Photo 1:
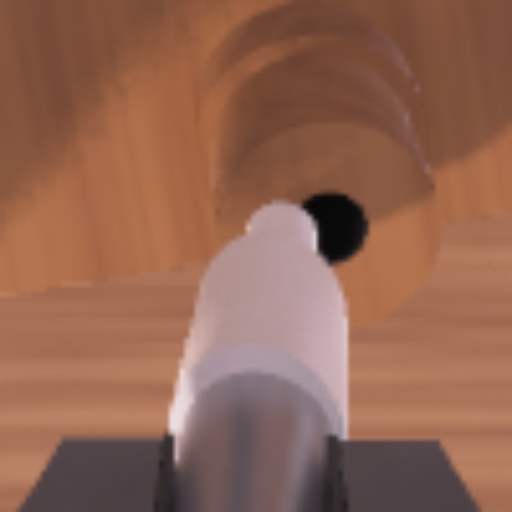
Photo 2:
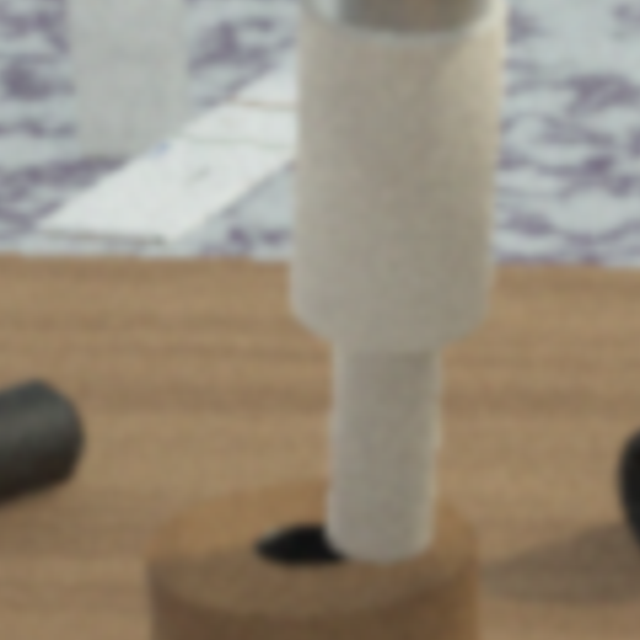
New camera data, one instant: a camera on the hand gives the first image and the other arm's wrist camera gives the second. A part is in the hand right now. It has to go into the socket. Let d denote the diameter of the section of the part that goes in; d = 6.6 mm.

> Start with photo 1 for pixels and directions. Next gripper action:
Tilt the part's rear end 5 degrees right and 6 degrees away from the camera, pivoting on its tip. Shift the part 4 mm right. Then slide it straight in.
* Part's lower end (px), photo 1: (281, 235)
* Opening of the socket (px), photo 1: (328, 229)
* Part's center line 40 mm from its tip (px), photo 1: (253, 477)
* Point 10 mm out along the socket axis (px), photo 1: (339, 283)
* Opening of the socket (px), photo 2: (310, 544)
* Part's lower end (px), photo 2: (380, 537)
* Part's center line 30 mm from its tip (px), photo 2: (398, 100)
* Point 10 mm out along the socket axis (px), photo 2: (301, 399)
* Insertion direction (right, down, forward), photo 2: [0.03, 0.91, 0.42]
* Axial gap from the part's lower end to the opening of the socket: 1 mm
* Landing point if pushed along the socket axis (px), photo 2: (380, 544)
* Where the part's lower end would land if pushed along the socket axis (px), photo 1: (281, 232)
